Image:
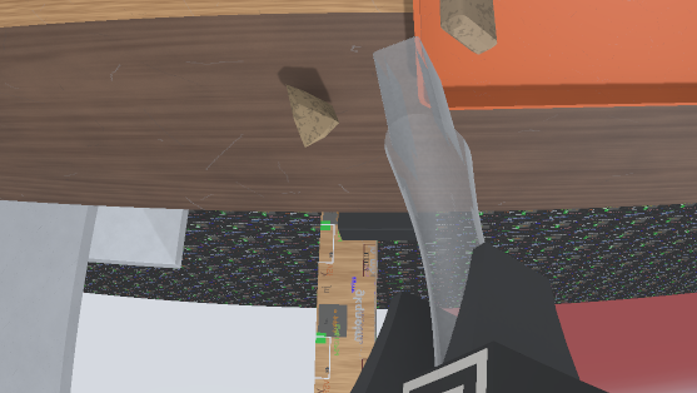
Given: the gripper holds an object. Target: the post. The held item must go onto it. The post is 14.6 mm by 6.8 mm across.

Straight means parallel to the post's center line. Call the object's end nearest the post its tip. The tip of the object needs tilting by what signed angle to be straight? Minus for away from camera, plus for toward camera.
+5.0°

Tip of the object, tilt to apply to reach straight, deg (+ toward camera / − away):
5.0°

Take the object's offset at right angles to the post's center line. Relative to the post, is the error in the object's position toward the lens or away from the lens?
Away from the lens

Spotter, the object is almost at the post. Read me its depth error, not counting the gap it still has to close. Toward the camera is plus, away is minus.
-7.2 mm

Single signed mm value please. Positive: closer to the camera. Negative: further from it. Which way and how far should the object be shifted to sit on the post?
7.2

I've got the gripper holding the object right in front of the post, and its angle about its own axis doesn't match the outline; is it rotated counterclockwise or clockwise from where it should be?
It's rotated 23.3° clockwise from where it should be.

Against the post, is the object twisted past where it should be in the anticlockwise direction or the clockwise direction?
clockwise

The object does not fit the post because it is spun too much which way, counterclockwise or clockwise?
clockwise

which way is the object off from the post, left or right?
left

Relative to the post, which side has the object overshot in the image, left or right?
Left

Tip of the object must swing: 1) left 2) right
2

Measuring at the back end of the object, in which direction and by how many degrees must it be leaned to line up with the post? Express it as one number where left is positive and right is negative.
+11.2°

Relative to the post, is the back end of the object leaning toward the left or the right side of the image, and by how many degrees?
Toward the right side, 11.2 degrees

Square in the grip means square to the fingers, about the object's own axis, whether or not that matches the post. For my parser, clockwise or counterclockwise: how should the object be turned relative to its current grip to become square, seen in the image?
counterclockwise
